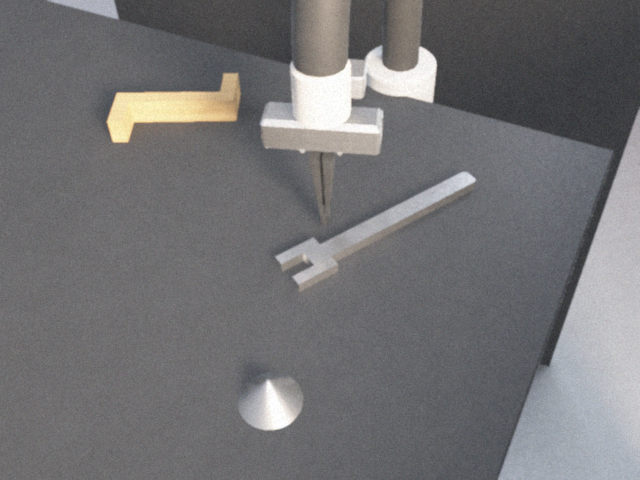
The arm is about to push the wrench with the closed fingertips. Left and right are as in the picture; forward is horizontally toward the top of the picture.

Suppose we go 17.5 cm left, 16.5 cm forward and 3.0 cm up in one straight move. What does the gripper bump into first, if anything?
Nothing
